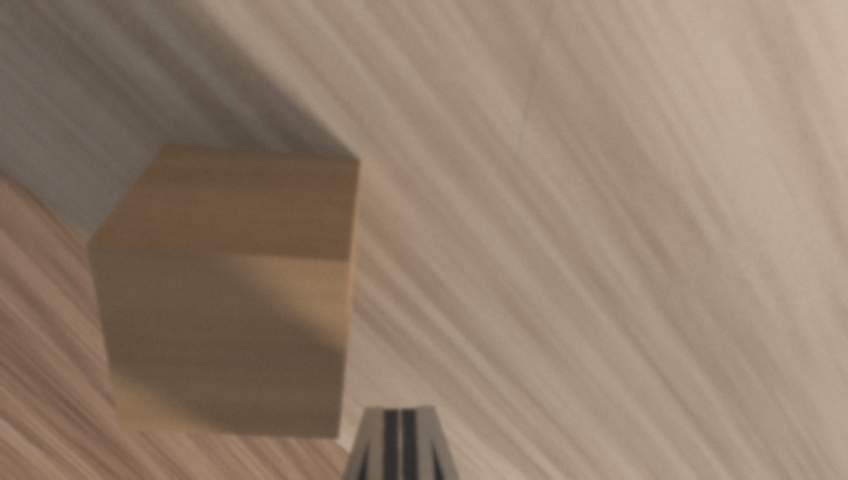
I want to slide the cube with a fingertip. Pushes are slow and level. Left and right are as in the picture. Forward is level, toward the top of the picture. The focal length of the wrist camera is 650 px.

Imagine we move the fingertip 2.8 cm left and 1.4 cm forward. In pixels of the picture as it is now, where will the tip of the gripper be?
[216, 376]

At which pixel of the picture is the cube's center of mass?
[248, 285]

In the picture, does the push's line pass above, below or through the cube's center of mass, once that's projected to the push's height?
Below it

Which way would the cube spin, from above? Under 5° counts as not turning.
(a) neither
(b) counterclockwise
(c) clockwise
c

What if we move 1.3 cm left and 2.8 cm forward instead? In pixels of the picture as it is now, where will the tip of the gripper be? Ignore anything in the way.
[303, 300]

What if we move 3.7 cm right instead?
[621, 430]

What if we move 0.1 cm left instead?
[391, 437]

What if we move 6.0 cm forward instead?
[390, 80]
